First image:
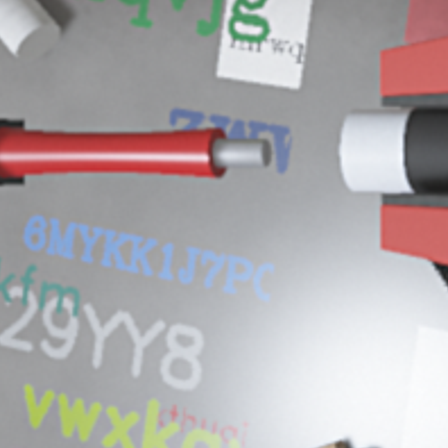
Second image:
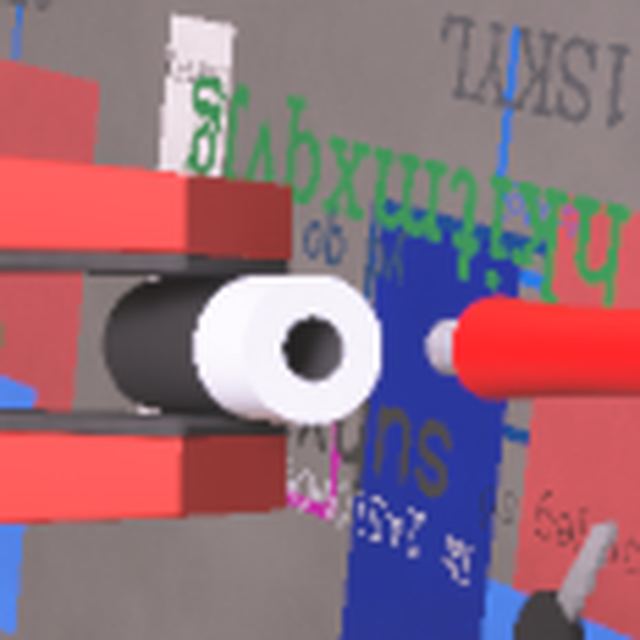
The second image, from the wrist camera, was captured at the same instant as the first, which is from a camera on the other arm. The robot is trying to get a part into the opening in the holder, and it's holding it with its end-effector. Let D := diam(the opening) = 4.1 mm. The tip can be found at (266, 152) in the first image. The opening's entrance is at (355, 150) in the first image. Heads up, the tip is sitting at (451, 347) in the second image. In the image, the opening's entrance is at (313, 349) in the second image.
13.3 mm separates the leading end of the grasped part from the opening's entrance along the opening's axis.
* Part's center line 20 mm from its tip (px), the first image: (124, 152)
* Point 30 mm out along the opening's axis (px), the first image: (135, 150)
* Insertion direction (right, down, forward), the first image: [0.96, 0.00, -0.26]
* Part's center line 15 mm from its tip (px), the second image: (563, 350)
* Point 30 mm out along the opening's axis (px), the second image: (536, 355)
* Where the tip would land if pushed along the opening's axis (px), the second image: (358, 344)
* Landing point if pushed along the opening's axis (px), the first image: (365, 153)
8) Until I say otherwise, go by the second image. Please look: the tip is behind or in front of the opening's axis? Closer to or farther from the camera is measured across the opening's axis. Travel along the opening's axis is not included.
Behind
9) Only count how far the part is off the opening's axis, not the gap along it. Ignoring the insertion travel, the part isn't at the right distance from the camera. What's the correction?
Bring it closer to the camera.
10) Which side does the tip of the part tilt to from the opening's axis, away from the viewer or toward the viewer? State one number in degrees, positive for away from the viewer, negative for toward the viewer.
2
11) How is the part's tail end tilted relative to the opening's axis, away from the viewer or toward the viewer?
Toward
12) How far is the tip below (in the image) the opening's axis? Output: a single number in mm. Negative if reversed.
-0.4
